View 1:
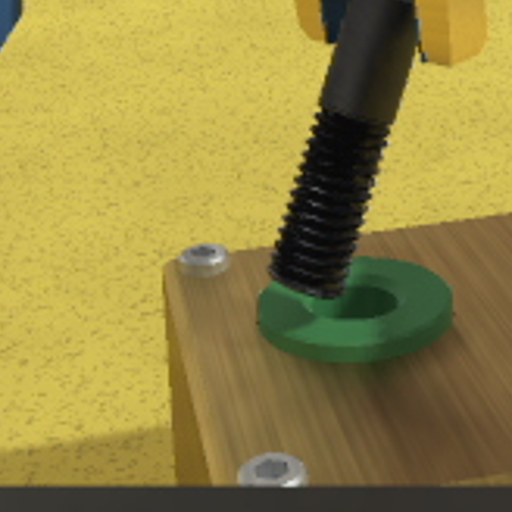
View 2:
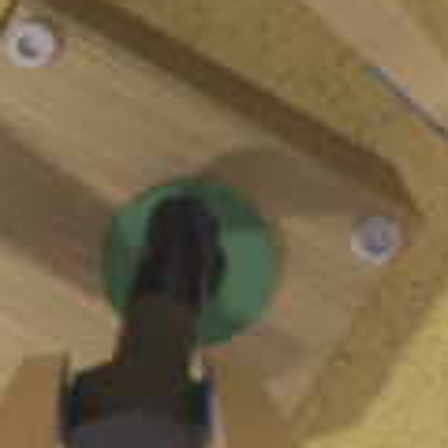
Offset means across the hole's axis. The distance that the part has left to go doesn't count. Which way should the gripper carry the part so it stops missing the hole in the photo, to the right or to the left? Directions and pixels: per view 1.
It should carry it to the right.

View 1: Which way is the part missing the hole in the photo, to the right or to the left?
It's missing it to the left.

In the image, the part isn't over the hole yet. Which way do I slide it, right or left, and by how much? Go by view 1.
Right, 6 mm

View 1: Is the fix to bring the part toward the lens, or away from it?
Away from the lens, 6 mm.

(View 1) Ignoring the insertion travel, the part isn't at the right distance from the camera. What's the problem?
It's too close to the camera.

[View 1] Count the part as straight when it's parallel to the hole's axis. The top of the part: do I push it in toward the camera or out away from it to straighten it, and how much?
In toward the camera, 8 degrees

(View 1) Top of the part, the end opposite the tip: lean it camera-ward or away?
Camera-ward

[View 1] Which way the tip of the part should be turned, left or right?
It should be turned to the right.

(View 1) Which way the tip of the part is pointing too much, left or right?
It points too much to the left.

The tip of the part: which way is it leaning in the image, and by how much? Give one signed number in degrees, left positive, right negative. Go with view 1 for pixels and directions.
21°
